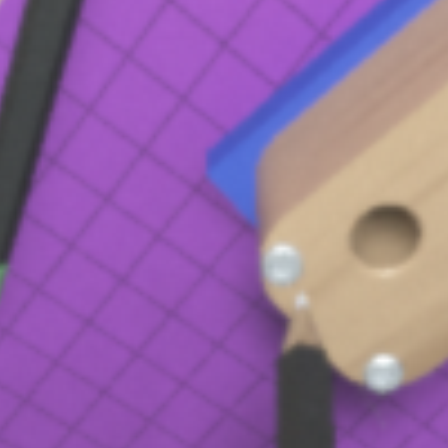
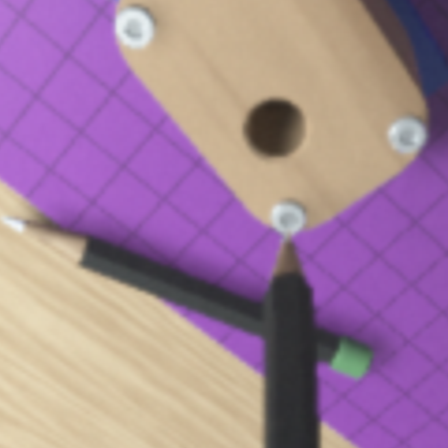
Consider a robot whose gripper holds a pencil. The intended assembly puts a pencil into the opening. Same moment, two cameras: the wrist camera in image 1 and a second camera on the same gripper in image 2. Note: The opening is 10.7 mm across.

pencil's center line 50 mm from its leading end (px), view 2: [291, 413]
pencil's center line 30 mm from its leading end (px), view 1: [305, 417]
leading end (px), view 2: [287, 232]
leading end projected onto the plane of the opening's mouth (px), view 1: [297, 257]
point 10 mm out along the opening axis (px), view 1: [392, 275]
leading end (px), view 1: [301, 296]
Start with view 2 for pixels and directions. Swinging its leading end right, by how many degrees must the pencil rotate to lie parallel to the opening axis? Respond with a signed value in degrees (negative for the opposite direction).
0
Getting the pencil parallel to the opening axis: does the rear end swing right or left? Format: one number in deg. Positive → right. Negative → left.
0
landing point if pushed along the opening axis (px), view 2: [286, 202]
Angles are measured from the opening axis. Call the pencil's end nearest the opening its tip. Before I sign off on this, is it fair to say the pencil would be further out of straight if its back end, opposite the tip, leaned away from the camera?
Yes
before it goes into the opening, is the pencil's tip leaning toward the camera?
yes
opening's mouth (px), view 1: [386, 240]
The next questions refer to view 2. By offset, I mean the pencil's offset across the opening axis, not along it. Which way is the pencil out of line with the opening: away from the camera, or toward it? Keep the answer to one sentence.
It is out of line away from the camera.
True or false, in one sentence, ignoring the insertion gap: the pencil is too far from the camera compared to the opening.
True, it is too far from the camera.
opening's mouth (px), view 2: [277, 130]
